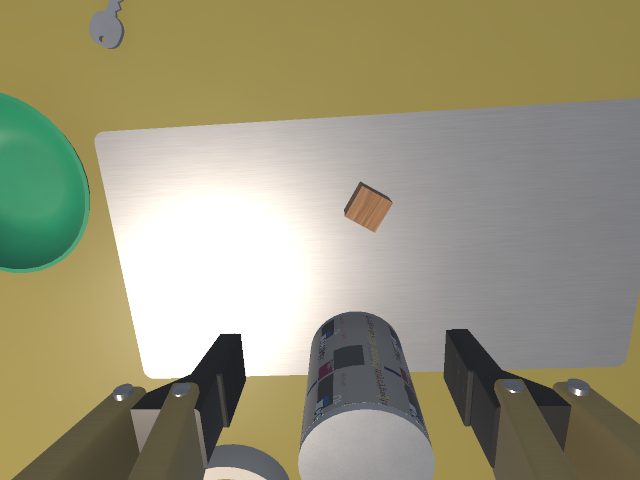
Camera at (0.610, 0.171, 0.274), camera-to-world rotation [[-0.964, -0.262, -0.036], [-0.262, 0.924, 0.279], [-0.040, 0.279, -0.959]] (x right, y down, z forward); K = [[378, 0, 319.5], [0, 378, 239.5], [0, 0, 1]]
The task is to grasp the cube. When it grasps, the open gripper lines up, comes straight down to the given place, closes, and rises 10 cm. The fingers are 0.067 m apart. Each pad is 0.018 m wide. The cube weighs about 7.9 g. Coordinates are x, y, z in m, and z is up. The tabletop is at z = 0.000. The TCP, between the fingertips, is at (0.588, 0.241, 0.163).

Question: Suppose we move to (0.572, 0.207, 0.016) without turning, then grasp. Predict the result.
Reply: It's held firmly, and lifts cleanly.

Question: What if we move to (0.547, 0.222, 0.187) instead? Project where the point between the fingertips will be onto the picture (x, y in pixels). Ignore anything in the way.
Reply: (513, 389)

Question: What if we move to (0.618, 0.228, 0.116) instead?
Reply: (282, 253)

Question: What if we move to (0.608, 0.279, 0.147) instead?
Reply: (266, 402)

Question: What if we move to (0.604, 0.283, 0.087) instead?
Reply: (291, 335)

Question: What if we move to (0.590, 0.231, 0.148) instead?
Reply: (344, 310)

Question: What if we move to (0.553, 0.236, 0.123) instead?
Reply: (421, 315)

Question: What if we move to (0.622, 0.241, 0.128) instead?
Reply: (263, 288)
